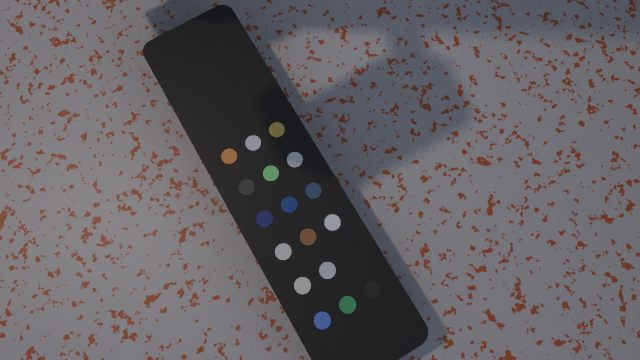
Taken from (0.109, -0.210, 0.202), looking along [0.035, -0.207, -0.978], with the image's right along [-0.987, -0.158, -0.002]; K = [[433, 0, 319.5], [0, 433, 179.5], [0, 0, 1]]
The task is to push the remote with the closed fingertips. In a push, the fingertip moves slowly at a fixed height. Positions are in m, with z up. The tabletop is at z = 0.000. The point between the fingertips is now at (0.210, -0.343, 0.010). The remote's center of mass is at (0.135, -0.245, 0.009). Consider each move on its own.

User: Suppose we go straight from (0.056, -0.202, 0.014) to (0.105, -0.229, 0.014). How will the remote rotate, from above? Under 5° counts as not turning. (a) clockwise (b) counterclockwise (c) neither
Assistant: a

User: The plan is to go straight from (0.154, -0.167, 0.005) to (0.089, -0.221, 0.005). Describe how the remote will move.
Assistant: It slides, and turns counterclockwise by about 30° (seen from above).

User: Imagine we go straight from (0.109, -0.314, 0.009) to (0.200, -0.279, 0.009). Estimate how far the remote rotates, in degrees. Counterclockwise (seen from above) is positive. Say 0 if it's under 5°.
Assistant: 31
